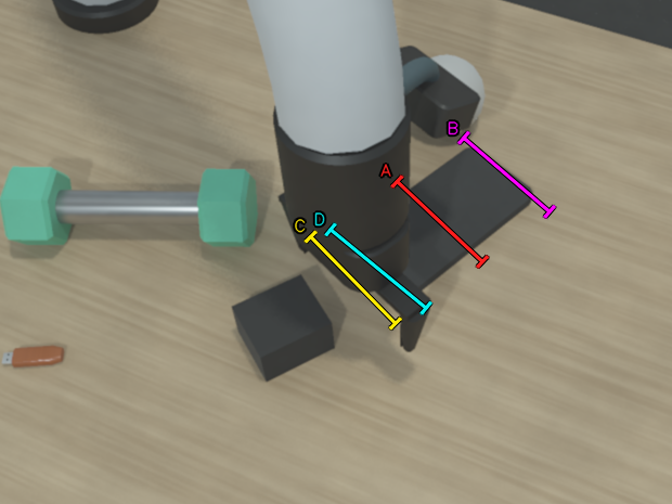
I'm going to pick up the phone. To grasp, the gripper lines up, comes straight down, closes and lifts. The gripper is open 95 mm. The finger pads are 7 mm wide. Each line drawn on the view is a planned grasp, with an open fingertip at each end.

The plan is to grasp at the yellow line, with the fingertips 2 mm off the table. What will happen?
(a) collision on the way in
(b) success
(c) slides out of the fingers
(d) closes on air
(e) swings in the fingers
d
